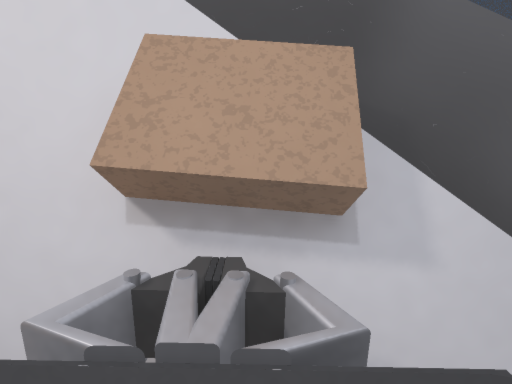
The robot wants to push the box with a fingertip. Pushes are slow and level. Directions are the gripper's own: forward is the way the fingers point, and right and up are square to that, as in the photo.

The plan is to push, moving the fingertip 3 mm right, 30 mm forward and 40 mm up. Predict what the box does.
It slides along with almost no turn.

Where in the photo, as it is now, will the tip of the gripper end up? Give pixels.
[234, 166]

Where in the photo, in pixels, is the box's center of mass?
[239, 121]

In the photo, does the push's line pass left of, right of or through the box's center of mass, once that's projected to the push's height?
Through it
